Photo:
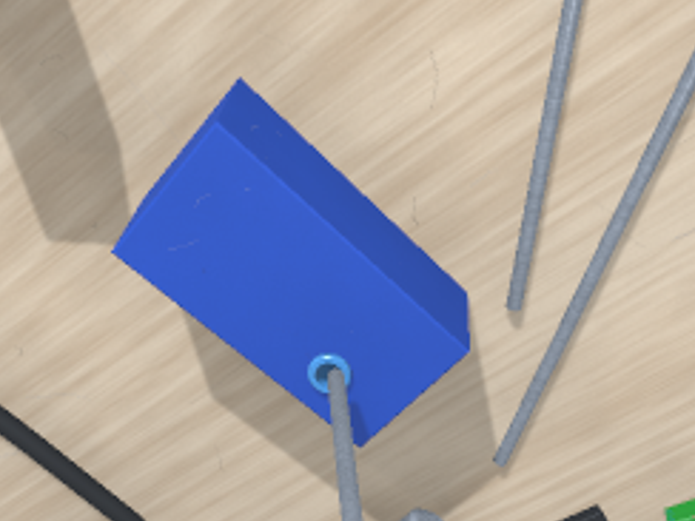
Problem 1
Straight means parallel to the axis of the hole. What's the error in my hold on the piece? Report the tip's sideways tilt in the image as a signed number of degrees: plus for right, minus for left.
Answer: -8°

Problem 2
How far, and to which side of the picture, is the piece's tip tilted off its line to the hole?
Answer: 8° to the left

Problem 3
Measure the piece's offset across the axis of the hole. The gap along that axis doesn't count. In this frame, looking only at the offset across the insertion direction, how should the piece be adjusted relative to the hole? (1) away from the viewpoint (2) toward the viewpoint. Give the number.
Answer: 1

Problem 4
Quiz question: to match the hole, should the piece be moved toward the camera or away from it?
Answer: Away from it

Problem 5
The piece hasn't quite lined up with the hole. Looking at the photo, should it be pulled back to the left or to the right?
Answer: It should be pulled back to the left.

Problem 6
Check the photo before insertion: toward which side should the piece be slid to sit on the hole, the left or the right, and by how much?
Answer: The left, 1.6 mm

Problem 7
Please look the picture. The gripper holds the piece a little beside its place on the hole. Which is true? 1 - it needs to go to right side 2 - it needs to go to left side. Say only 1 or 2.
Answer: 2
